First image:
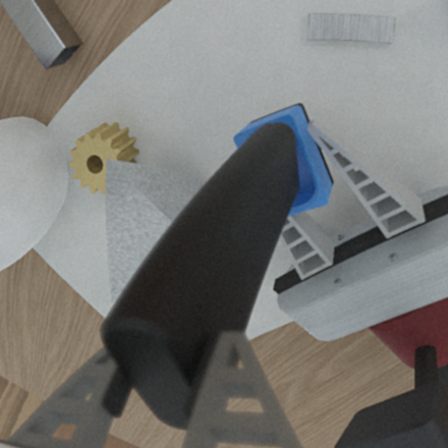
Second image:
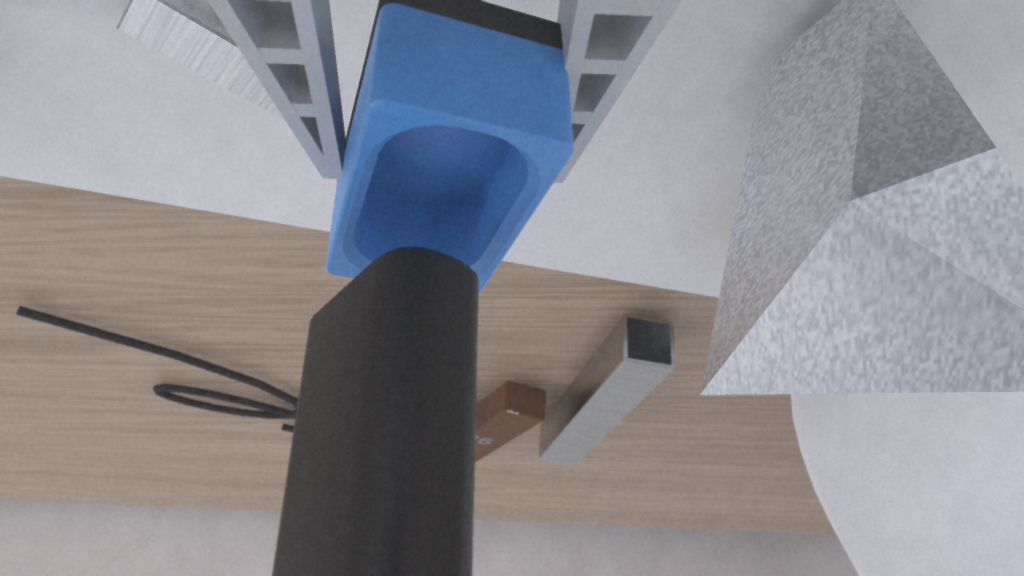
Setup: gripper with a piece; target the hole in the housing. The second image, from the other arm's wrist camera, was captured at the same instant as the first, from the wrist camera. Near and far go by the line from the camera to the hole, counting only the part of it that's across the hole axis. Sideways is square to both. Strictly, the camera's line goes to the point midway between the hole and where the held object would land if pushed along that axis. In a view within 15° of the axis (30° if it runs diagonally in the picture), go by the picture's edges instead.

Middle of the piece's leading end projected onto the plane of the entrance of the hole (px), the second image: (395, 238)
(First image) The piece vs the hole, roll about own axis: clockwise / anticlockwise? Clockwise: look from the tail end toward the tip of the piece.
Clockwise
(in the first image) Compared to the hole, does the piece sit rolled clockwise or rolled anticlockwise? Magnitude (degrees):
Clockwise, 17°
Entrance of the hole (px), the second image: (434, 219)
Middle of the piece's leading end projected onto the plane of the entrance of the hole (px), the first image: (284, 152)
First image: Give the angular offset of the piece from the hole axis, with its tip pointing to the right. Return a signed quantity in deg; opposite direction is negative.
0
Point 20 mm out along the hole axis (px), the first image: (269, 189)
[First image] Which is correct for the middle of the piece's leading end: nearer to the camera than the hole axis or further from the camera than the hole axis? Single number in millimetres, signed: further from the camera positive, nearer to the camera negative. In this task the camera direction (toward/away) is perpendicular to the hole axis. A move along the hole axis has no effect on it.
-7.9
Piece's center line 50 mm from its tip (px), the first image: (240, 223)
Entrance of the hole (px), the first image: (281, 170)
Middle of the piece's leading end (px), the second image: (390, 297)
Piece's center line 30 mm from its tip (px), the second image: (372, 497)
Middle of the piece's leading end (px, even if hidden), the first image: (278, 161)
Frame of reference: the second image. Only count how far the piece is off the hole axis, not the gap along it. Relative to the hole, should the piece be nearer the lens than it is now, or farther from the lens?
Nearer
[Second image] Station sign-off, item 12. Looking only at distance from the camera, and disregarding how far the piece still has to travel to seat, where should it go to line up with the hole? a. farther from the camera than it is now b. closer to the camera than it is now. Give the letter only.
b
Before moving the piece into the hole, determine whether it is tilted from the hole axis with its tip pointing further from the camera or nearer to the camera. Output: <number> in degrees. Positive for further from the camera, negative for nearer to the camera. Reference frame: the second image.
0
